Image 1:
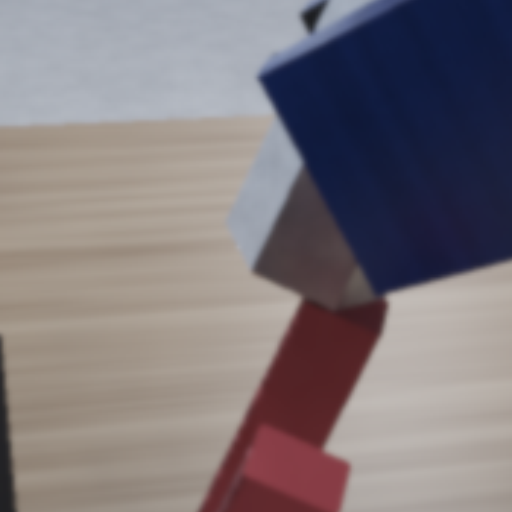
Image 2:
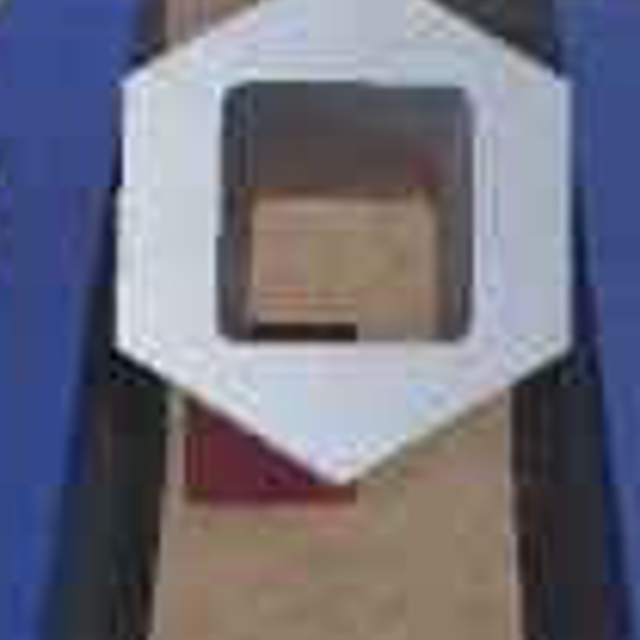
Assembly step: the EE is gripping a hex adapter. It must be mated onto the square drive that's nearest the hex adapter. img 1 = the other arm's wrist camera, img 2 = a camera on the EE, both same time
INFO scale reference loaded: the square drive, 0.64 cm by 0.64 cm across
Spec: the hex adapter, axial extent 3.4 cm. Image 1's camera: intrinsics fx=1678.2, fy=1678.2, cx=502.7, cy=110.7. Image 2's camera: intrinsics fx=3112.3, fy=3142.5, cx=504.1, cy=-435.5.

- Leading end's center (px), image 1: (304, 263)
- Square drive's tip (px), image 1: (348, 301)
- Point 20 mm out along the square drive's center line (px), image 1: (461, 74)
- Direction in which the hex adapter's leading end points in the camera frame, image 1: [-0.44, 0.85, 0.29]
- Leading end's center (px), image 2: (341, 294)
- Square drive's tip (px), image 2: (272, 413)
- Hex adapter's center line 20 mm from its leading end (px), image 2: (343, 252)
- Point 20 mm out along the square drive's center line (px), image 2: (259, 393)
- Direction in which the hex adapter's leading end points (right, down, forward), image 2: [-0.05, 0.28, 0.96]
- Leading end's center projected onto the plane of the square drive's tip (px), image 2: (341, 294)
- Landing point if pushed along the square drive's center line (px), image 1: (303, 265)
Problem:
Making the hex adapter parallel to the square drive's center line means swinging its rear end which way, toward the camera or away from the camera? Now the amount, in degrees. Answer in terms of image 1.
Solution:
0°
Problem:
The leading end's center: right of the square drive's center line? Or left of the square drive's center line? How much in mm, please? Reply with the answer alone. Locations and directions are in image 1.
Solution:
Left, 4.3 mm
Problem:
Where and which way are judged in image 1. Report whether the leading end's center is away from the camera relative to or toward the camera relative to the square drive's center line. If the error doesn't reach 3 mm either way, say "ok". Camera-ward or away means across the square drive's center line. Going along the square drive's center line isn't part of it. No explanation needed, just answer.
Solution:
ok
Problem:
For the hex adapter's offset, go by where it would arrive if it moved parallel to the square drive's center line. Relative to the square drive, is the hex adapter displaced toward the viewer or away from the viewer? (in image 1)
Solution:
Away from the viewer
